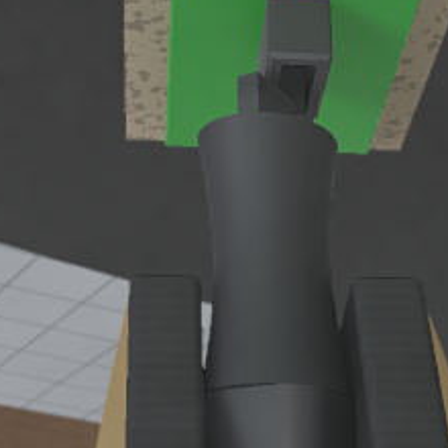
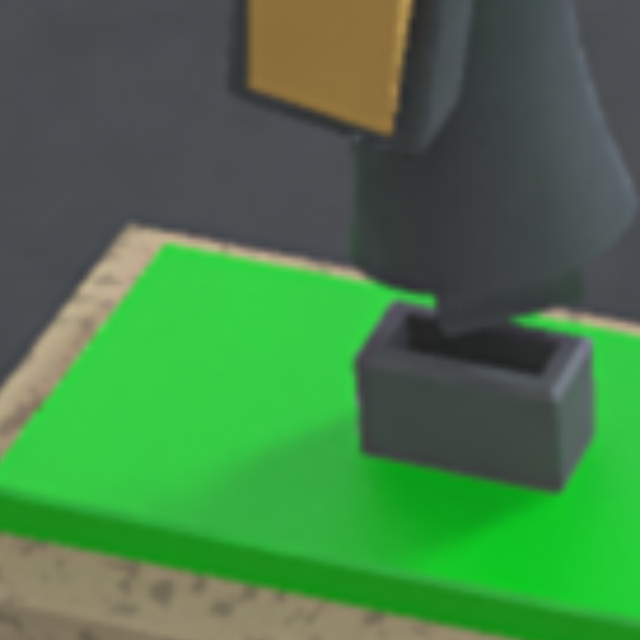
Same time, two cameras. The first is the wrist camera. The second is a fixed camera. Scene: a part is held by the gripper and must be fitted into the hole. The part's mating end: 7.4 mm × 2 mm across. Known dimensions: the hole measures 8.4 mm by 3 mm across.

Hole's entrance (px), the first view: x=294, y=90
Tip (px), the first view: x=265, y=88
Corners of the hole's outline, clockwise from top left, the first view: x=282, y=64, x=317, y=65, x=305, y=115, x=272, y=114
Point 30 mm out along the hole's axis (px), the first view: x=304, y=429
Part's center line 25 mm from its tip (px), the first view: x=276, y=376
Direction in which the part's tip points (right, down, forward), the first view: [0.00, -0.89, 0.45]
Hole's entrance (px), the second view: x=473, y=344
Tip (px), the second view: x=511, y=309
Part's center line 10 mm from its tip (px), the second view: x=479, y=149
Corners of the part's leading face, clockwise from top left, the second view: x=436, y=315, x=579, y=281, x=586, y=303, x=443, y=337
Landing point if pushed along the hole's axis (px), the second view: x=512, y=318
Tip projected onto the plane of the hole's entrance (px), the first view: x=265, y=83
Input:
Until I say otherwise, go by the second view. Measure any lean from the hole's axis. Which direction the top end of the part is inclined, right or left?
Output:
It is inclined to the left.
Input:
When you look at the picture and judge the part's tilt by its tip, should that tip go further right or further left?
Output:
The tip should go further left.
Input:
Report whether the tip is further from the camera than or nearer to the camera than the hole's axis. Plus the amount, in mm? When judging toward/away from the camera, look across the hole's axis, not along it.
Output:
Further, 2.0 mm
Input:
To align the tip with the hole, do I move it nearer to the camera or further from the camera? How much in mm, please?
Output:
Nearer, 2.0 mm
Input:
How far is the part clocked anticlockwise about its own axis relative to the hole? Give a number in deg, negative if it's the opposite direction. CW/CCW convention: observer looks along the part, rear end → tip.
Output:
31
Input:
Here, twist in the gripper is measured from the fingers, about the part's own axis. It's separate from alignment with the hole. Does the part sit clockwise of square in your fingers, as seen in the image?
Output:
No
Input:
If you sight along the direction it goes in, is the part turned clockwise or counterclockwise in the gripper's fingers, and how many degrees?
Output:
Counterclockwise, 31 degrees
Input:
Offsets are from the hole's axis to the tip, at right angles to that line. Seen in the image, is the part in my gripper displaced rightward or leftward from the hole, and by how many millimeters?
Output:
Rightward, 2.0 mm
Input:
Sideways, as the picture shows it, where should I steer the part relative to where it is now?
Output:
Further left
